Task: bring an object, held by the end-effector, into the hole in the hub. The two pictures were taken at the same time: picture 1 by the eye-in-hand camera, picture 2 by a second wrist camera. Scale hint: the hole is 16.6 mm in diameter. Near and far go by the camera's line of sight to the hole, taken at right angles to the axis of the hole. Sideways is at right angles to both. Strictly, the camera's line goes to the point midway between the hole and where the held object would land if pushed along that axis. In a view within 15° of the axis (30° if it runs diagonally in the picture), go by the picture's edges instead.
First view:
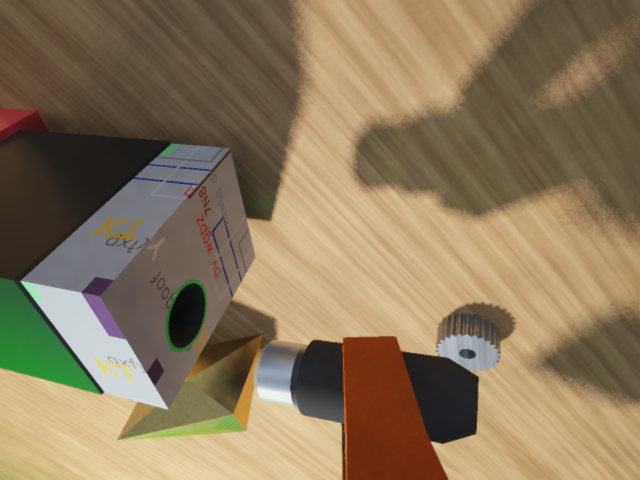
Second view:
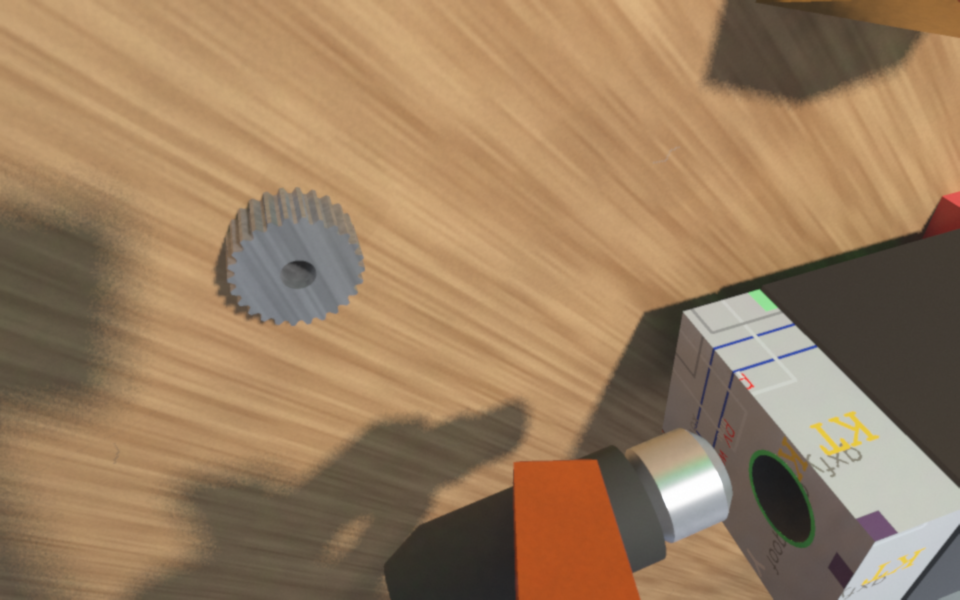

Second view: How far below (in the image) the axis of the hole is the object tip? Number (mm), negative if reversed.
-8.3

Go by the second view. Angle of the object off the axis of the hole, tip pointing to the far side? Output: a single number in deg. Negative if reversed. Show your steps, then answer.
If it were straight, the object would be seen about 66° from end-on
It's seen about 71° from end-on
Its tail end leans 71 - 66 = 5° to the far side, so its tip points to the near side
Answer: -5

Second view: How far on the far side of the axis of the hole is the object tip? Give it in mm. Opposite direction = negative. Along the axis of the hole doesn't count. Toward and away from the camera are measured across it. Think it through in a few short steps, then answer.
The second view: tip at (712, 467), hole at (779, 498)
The first view: tip at (263, 368), hole at (188, 315)
Let g be the gap along the axis, d the offset away from the second view's camera, and s the offset downward in the second view
s ≈ -8.3 mm
In the second view it looks 7.5 mm out along the axis: 0.88 g + 0.47 d + 0.02 s = 7.5
In the first view it looks 10.0 mm across the axis (down is positive): -0.86 d + 0.5 s = 10.0
Solving: g = 17.5 mm, d = -16.5 mm
Answer: -16.5

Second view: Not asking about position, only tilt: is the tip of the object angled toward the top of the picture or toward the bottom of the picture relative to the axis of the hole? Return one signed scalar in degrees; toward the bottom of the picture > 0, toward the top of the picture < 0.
-4
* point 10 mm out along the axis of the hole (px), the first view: (223, 322)
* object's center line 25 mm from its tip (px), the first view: (351, 383)
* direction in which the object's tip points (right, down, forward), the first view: [-0.94, -0.04, 0.34]
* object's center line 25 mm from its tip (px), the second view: (573, 527)
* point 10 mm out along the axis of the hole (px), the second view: (733, 514)
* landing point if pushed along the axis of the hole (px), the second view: (803, 437)
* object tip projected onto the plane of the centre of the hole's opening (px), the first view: (206, 356)
